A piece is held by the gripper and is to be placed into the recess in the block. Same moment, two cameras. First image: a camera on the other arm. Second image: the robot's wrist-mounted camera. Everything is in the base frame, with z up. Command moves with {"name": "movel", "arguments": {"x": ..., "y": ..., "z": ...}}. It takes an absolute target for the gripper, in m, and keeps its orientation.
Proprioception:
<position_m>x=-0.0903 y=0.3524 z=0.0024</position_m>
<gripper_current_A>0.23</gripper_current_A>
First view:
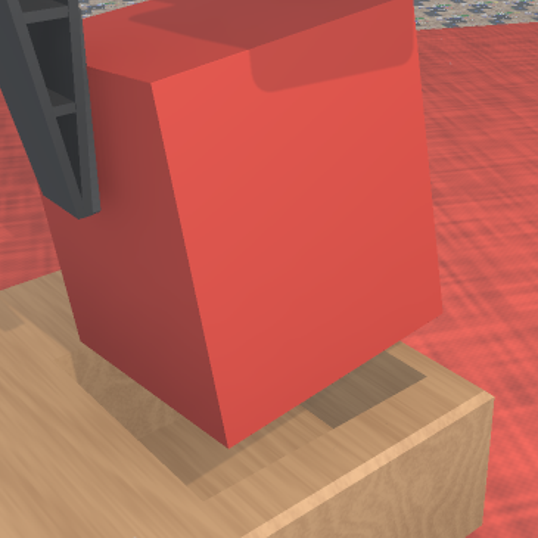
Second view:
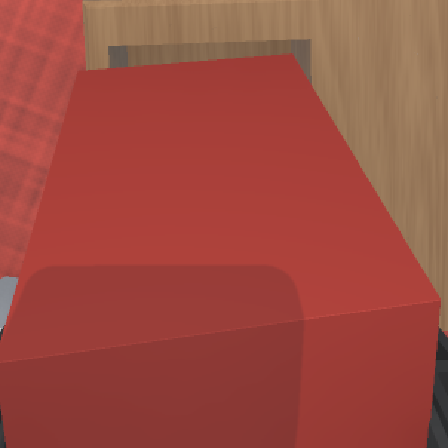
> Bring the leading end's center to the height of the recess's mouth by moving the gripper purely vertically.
{"name": "movel", "arguments": {"x": -0.0903, "y": 0.3524, "z": -0.0049}}
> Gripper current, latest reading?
0.23 A
